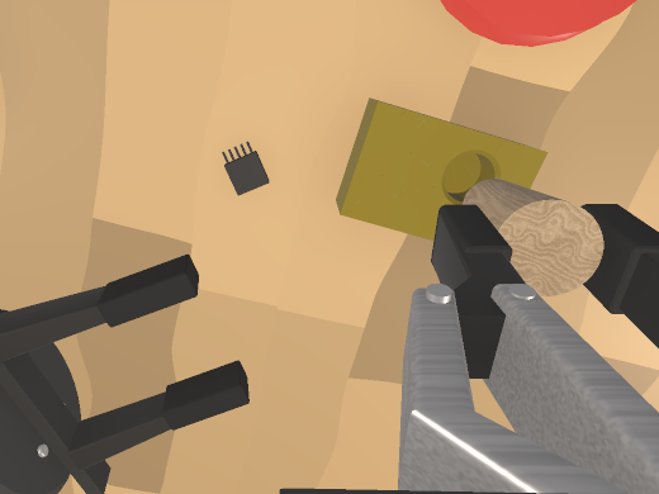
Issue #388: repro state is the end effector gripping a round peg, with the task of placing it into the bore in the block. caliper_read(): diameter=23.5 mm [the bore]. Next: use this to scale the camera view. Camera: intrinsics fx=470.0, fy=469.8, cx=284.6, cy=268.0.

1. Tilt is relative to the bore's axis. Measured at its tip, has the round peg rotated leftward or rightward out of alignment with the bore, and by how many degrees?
Rightward, 14°

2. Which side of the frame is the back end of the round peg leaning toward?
Left

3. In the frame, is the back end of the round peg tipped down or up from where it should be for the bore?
up

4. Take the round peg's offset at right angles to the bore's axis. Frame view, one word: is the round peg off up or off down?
down

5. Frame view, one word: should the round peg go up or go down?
up

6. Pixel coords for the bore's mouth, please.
[471, 179]

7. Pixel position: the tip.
[491, 206]

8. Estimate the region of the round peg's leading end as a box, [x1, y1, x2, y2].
[462, 178, 521, 233]

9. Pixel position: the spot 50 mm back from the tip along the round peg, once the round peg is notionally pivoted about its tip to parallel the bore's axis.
[550, 247]

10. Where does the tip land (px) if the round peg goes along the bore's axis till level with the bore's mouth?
[468, 190]
